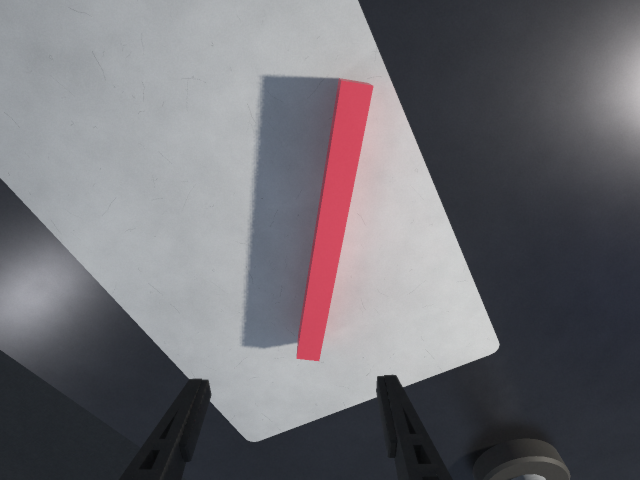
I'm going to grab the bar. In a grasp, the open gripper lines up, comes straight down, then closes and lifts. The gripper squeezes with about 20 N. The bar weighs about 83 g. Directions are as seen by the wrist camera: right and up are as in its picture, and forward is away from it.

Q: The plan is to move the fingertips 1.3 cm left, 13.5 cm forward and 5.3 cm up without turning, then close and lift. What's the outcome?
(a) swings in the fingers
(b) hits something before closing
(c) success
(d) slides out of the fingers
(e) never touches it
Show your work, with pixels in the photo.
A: Open fingertips: (248, 234) and (328, 232)
Their height above the table: 0.9 cm
Way in: a finger hits the bar at (331, 238).
Answer: b
